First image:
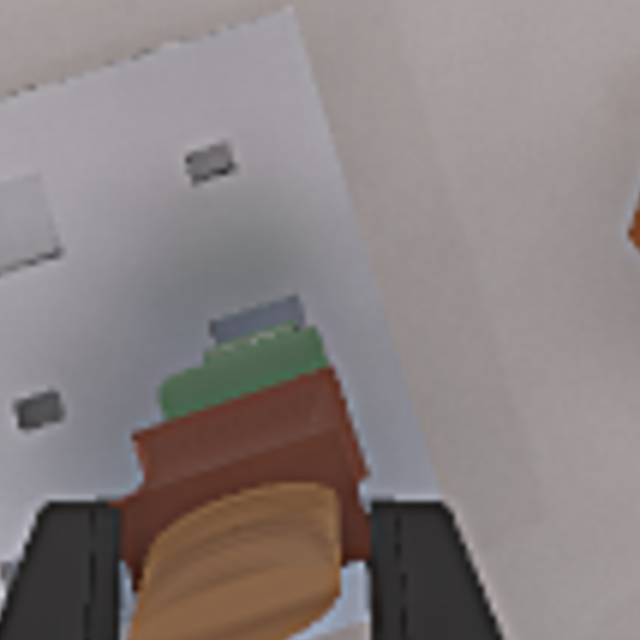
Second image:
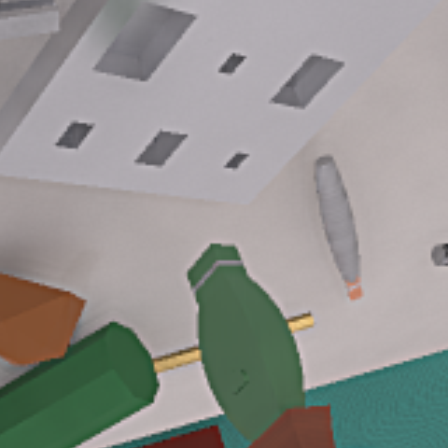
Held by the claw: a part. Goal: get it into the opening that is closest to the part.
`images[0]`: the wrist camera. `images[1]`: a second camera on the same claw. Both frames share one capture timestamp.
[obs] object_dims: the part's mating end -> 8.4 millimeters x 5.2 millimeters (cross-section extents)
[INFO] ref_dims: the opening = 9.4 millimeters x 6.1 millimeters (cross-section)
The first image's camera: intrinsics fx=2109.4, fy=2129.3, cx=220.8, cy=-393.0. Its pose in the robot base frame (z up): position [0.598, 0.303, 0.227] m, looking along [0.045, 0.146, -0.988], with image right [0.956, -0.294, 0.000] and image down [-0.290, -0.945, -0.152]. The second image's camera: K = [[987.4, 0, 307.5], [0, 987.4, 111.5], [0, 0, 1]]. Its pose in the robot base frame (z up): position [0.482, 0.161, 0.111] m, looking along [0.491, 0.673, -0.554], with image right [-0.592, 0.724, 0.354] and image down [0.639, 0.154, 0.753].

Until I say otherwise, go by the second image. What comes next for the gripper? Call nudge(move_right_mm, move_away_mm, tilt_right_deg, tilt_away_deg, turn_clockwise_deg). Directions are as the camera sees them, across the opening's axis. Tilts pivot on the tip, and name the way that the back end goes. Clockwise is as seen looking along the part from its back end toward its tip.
nudge(-1.8, -1.7, -2, 2, 1)
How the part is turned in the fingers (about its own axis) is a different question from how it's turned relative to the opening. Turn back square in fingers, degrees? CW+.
+18°
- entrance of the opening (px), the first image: (262, 338)
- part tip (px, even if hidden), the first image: (259, 361)
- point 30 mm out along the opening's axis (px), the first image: (269, 404)
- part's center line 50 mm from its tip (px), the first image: (243, 521)
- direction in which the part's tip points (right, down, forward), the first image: [0.04, 0.14, 0.99]
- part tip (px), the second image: (210, 258)
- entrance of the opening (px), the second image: (160, 149)
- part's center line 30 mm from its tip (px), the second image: (273, 417)
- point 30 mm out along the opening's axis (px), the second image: (210, 289)
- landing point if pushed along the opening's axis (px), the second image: (171, 150)
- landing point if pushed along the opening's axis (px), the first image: (255, 314)
